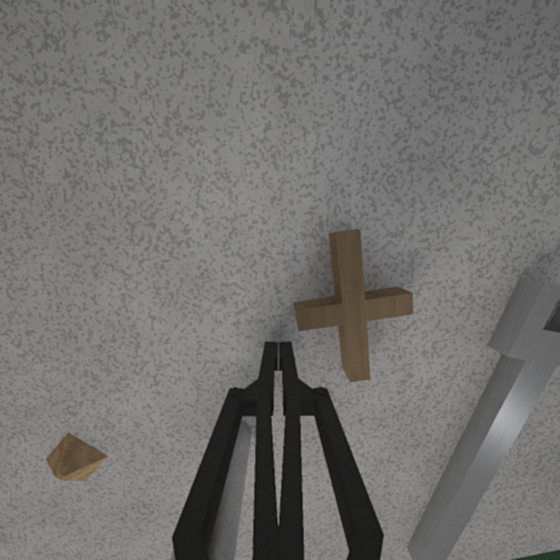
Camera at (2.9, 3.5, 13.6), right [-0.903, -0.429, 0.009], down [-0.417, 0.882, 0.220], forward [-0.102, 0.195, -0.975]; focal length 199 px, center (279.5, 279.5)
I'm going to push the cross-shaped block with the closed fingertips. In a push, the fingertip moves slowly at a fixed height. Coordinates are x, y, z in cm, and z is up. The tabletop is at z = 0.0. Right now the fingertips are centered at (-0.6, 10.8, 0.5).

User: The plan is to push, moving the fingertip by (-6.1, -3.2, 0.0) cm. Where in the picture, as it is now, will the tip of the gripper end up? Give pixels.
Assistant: (372, 344)

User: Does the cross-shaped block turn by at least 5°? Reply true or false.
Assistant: true
